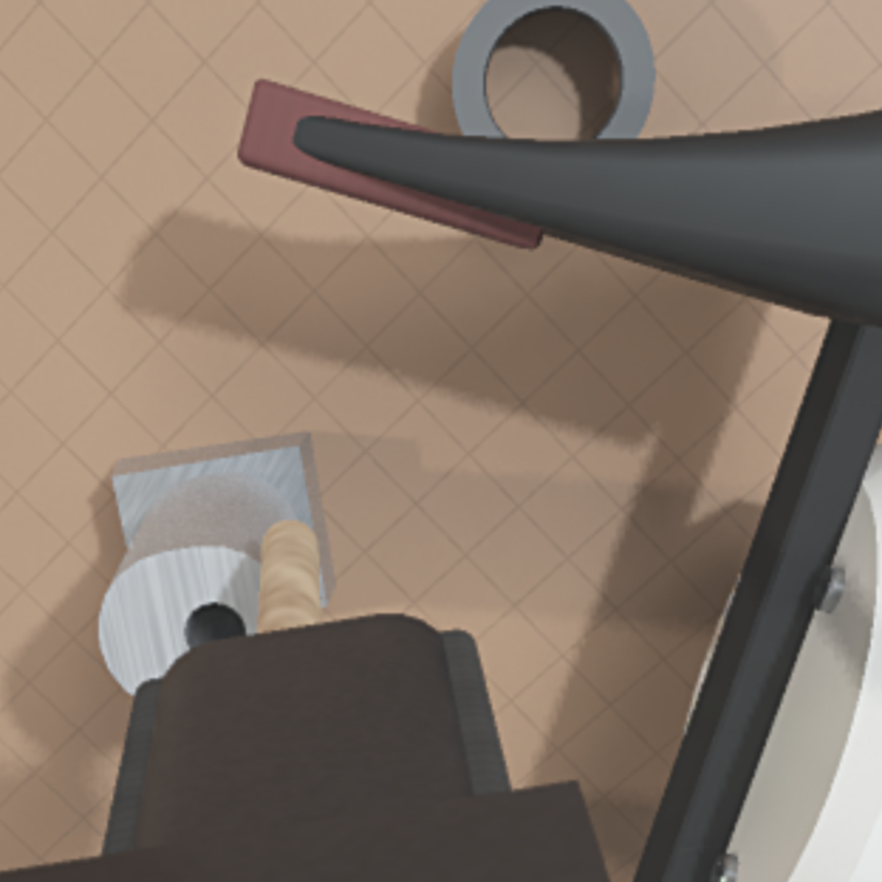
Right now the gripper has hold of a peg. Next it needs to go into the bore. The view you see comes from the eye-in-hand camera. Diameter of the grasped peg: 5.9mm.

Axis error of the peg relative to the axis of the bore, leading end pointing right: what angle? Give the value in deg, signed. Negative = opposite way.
-1

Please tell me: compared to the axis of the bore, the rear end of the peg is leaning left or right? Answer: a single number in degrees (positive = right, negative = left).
+1

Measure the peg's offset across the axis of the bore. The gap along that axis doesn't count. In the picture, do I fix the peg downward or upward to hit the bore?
Fix it downward in the picture.

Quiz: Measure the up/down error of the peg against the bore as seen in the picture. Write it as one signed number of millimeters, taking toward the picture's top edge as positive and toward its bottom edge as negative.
+10.4 mm

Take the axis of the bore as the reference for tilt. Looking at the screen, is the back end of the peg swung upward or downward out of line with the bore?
downward

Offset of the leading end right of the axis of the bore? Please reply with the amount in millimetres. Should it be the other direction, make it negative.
+8.4

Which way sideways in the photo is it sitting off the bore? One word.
right
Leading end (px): x=290, y=546
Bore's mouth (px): x=215, y=632
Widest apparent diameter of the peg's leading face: 56 px
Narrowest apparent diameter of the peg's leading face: 53 px
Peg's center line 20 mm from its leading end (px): x=289, y=615
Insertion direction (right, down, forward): [-0.01, -0.34, 0.94]
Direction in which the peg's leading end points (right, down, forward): [-0.03, -0.44, 0.90]
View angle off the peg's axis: 19°
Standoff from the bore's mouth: 4.0 mm
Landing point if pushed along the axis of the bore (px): x=291, y=538
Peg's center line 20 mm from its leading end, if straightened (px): x=285, y=593
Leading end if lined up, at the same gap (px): x=212, y=642
